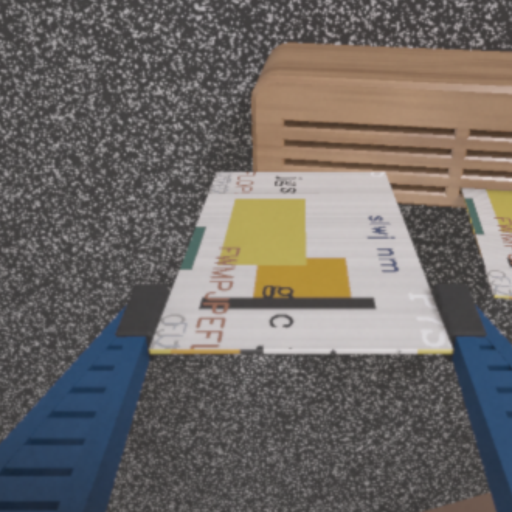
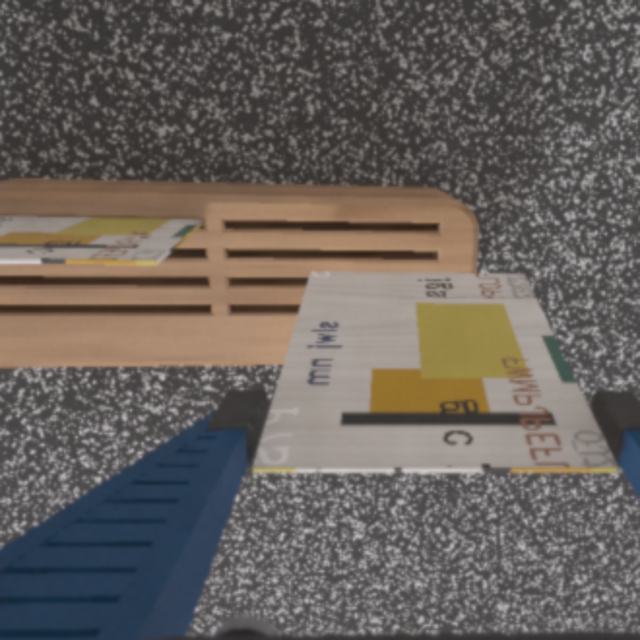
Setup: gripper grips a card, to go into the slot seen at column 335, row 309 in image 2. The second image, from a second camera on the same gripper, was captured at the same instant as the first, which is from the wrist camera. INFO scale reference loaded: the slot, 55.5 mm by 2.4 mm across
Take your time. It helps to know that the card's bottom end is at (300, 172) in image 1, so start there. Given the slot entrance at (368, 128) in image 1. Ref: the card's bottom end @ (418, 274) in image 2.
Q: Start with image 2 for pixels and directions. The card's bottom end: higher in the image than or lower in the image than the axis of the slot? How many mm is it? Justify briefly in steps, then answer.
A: Leading end at (418, 274), slot at (335, 309)
Gap along the axis ≈ 10.8 mm
Pushed straight in, it lands at (412, 265)
Its miss has a component of 41.3 px up in the image
Scale that way ≈ 3.68 px/mm
Offset = 41.3 / 3.68 = 11.2 mm
So: Higher, 11.2 mm

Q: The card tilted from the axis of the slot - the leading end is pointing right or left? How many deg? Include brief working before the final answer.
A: Leading end at (418, 274)
50 mm back along its center line: (426, 362)
If it were straight, that would be at (451, 327)
The difference has a component of 24.2 px left
At about 5.21 px/mm, that's 24.2 / 5.21 = 4.6 mm
Its tail end leans asin(4.6 / 50) = 5° that way, so its leading end points right
So: Right, 5 deg

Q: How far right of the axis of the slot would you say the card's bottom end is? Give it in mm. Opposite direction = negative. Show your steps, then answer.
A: Leading end at (418, 274), slot at (335, 309)
Gap along the axis ≈ 10.8 mm
Pushed straight in, it lands at (412, 265)
Its miss has a component of 78.8 px right
Scale that way ≈ 3.72 px/mm
Offset = 78.8 / 3.72 = 21.2 mm
So: 21.2

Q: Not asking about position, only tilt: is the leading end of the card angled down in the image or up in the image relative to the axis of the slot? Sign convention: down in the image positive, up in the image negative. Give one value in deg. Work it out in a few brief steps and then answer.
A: Leading end at (418, 274)
50 mm back along its center line: (426, 362)
If it were straight, that would be at (451, 327)
The difference has a component of 34.8 px down in the image
At about 5.05 px/mm, that's 34.8 / 5.05 = 6.9 mm
Its tail end leans asin(6.9 / 50) = 8° that way, so its leading end points up in the image
So: -8

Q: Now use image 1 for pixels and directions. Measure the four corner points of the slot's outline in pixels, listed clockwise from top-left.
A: (283, 120), (455, 130), (453, 136), (283, 127)

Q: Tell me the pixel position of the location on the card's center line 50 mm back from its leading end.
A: (300, 250)

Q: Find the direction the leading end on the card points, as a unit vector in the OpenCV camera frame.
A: [0.00, -0.34, 0.94]

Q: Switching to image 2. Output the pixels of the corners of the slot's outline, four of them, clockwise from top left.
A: (229, 304), (436, 305), (436, 313), (230, 313)

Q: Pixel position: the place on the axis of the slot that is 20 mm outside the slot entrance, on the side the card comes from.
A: (336, 329)

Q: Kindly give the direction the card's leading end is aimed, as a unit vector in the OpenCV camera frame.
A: [-0.03, -0.50, 0.86]

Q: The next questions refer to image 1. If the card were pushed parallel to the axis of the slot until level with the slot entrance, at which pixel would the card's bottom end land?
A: (303, 157)
